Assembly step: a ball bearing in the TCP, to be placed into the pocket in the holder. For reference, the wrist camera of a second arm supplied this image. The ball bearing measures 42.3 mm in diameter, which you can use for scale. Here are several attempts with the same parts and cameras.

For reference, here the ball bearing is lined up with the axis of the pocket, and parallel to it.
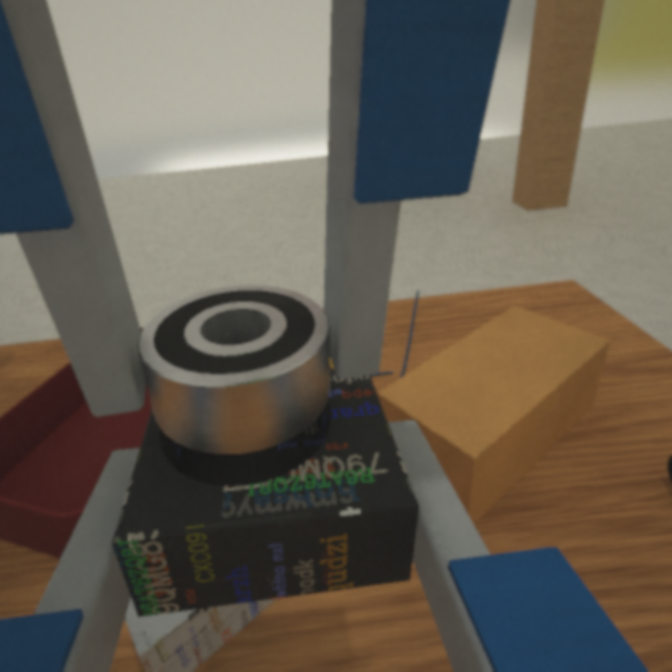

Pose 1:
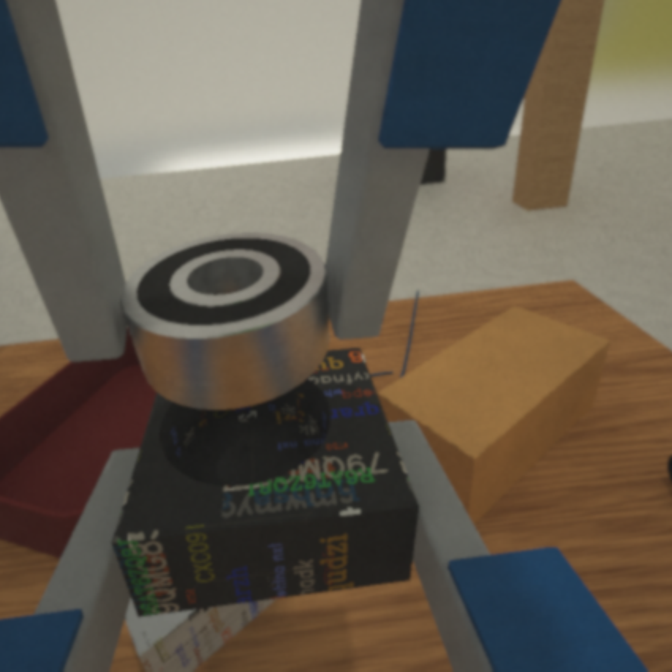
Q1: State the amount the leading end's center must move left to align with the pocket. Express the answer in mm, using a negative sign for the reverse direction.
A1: 0.0

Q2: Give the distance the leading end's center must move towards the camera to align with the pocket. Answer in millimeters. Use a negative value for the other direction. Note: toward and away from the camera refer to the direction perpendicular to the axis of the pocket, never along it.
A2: 0.0
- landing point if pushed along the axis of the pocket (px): (246, 415)

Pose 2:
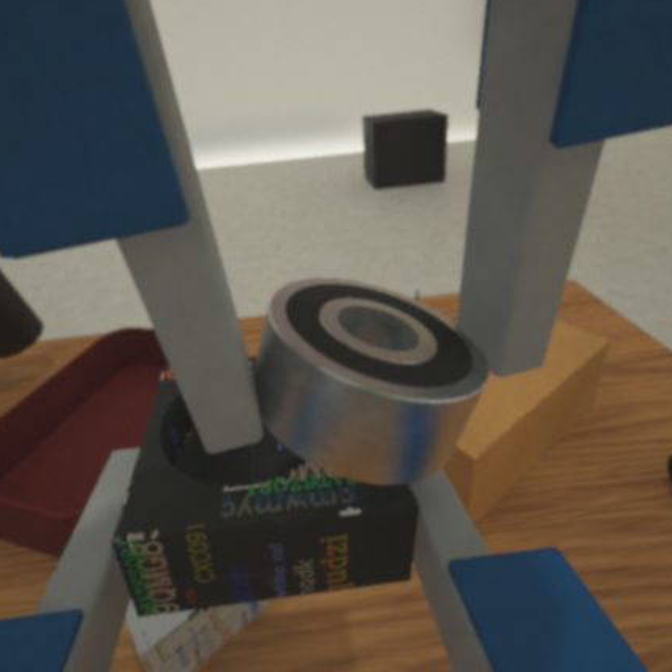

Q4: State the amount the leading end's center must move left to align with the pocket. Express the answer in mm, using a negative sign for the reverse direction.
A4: +24.1

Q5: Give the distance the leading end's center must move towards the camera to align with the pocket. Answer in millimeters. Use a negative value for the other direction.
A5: -17.0
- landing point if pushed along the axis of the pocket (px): (351, 461)

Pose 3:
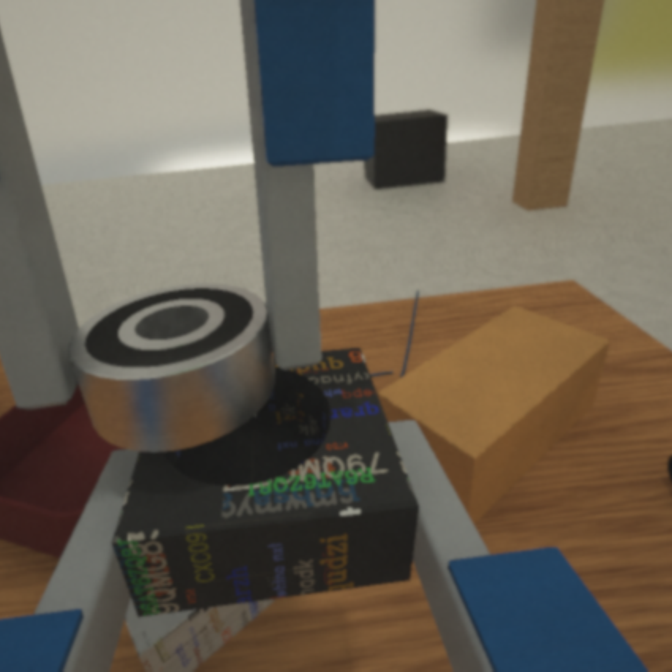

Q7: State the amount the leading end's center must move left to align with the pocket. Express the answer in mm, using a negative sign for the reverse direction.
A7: -13.0
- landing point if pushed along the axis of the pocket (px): (194, 422)

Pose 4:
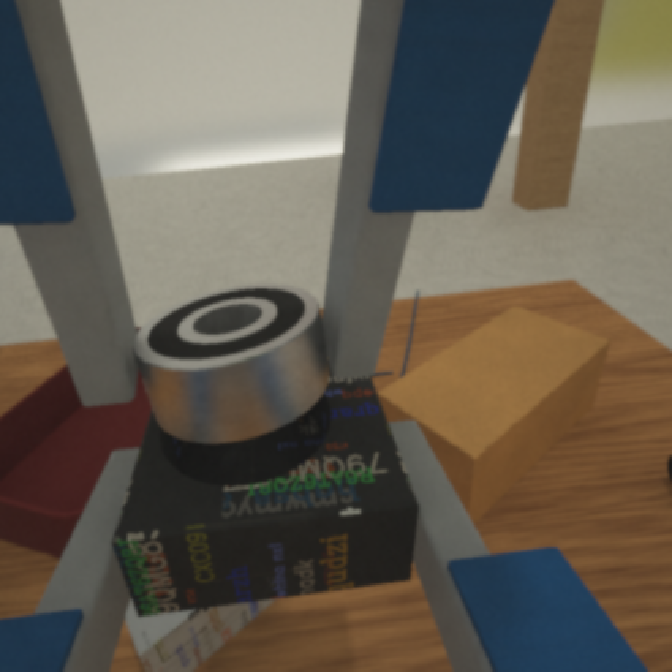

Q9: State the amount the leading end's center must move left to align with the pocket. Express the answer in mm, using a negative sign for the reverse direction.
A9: +0.1

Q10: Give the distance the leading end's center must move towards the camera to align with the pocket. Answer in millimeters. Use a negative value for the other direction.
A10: 0.0
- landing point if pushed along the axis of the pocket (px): (247, 415)

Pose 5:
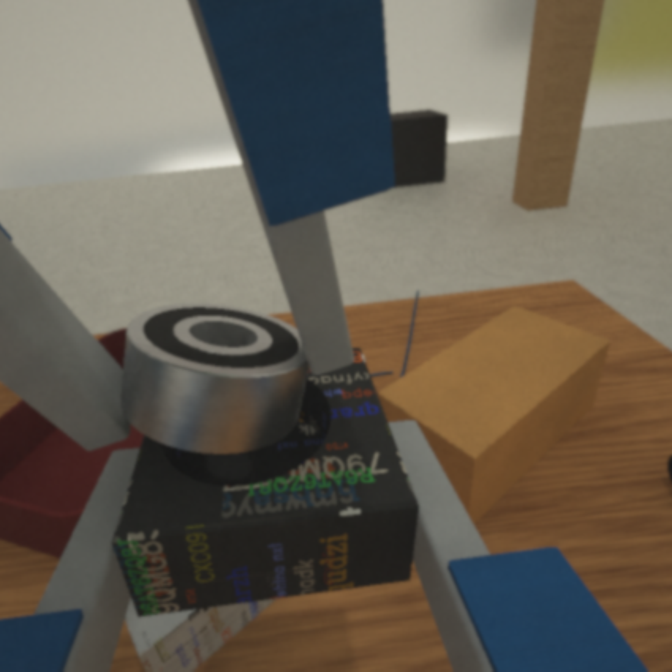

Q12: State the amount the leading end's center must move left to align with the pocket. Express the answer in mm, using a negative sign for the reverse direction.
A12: -7.4
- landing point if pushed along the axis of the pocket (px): (217, 419)

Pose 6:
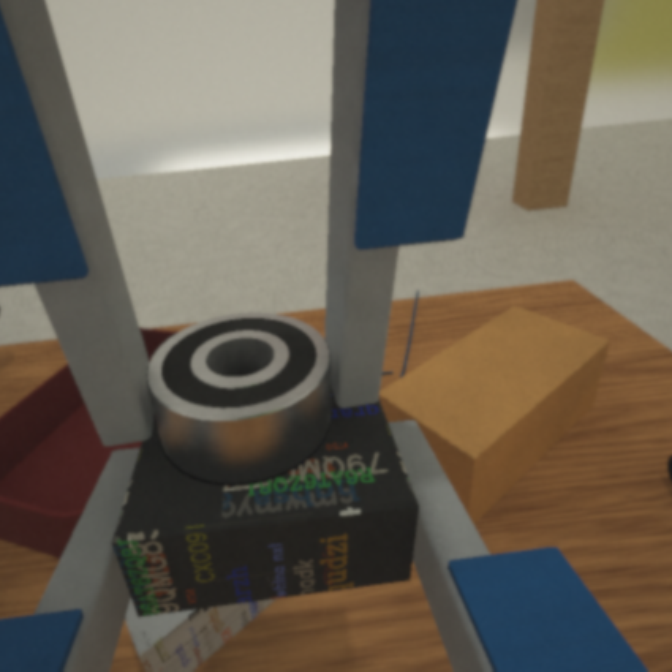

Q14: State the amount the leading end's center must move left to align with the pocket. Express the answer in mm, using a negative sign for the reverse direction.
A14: +0.2

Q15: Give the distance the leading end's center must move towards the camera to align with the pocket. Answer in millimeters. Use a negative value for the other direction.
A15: -0.1
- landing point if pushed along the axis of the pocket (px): (247, 415)

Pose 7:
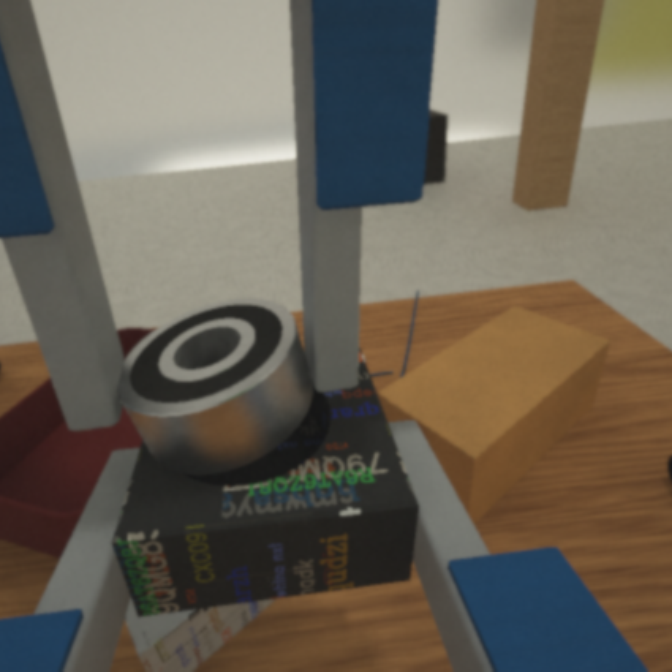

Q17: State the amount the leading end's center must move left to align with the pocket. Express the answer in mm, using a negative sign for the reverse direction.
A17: -3.5

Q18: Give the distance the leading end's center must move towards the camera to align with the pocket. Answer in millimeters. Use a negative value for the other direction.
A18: +0.9
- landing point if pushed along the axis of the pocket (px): (232, 415)
